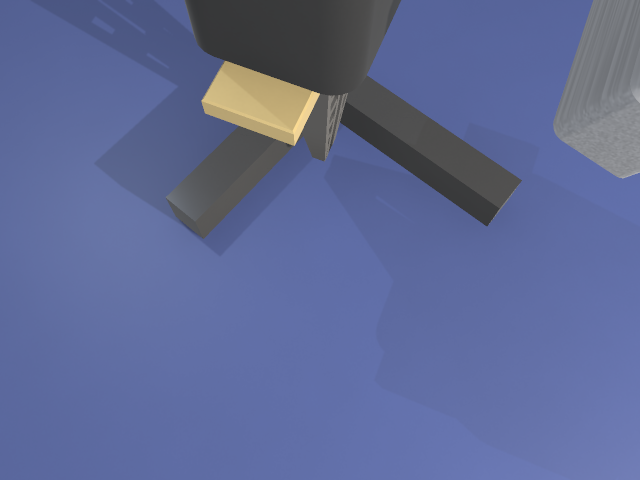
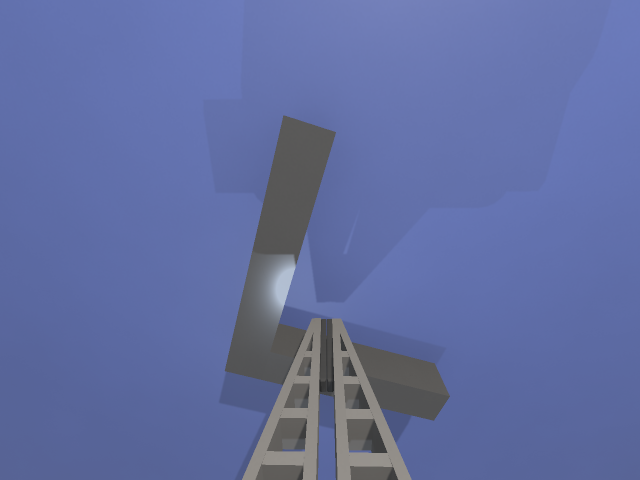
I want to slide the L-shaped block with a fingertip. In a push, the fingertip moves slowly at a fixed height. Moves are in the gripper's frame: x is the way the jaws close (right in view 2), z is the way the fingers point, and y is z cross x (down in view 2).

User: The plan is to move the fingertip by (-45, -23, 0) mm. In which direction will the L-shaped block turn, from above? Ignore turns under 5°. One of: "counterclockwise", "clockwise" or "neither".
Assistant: neither
